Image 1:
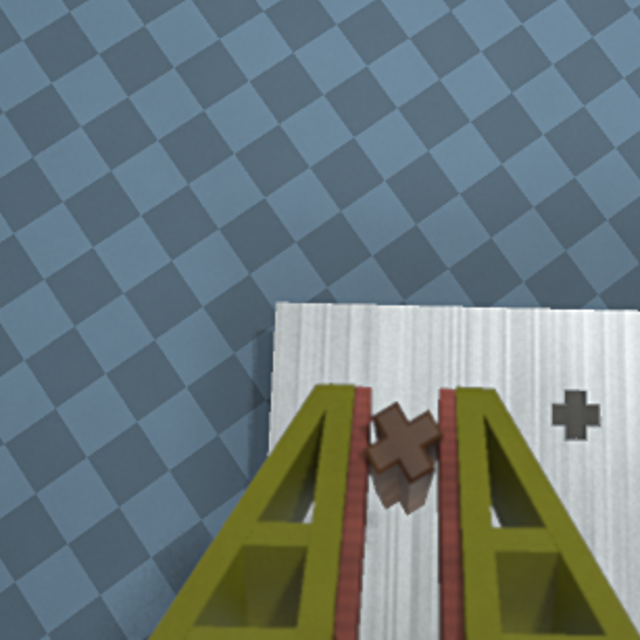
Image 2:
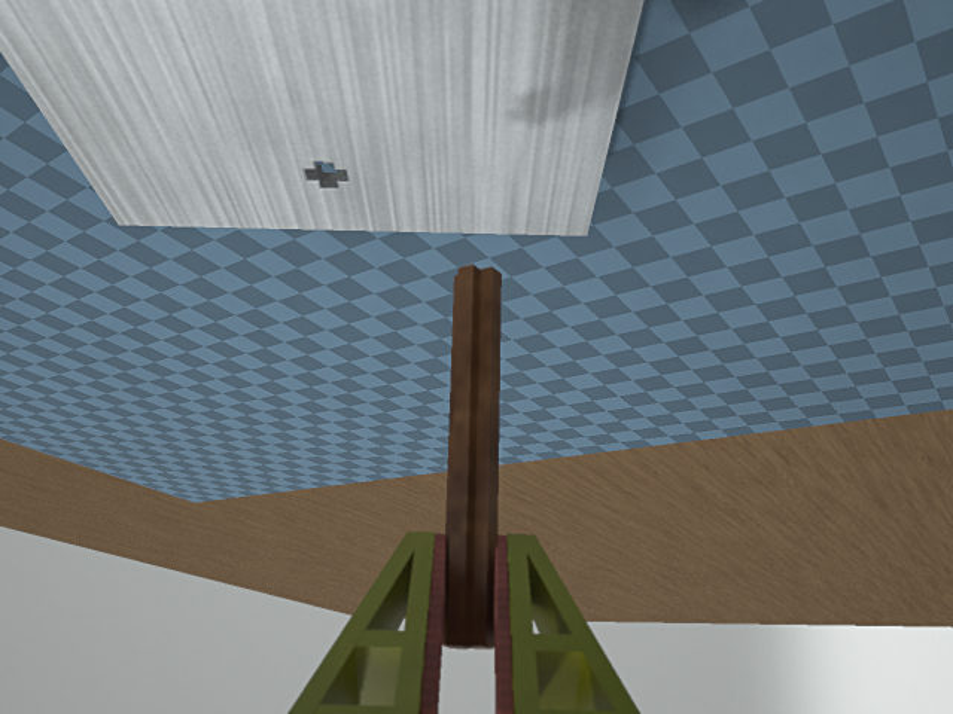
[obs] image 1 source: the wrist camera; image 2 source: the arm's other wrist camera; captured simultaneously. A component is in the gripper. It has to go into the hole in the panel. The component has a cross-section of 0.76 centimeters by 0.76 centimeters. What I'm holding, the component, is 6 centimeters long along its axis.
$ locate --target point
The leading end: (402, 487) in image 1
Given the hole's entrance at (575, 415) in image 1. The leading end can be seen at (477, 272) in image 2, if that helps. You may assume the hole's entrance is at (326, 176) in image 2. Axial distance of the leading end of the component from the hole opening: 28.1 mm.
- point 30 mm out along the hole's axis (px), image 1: (605, 417)
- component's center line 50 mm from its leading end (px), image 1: (403, 451)
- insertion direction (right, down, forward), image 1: [-0.01, 0.23, 0.97]
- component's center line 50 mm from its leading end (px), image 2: (470, 580)
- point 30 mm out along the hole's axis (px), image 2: (309, 309)
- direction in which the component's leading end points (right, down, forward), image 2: [0.02, -0.95, 0.30]
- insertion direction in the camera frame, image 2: [0.02, -0.90, 0.43]
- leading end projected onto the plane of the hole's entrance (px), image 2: (480, 142)
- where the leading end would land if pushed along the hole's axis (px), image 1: (403, 475)

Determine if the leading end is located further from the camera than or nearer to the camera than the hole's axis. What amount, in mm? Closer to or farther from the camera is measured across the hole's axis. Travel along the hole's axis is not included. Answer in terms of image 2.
nearer, 14.5 mm

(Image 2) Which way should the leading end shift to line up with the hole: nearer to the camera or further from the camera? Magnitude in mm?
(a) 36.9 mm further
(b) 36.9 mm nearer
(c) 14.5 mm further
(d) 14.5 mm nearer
c

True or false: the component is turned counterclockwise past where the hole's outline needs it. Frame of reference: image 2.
True

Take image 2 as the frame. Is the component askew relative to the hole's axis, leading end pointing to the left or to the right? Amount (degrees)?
left, 1 degree

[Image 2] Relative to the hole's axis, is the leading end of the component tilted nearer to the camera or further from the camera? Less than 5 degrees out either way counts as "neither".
nearer

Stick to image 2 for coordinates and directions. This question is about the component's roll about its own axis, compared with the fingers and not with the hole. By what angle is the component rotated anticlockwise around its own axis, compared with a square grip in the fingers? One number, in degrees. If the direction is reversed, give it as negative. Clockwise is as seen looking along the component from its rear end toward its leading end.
32

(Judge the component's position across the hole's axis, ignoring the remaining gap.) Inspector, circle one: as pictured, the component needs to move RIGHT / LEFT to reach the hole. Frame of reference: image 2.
Left

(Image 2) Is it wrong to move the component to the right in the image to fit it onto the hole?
Yes

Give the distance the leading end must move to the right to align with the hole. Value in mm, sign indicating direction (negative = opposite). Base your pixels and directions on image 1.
30.4

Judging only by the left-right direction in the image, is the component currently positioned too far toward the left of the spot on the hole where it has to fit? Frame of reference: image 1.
Yes
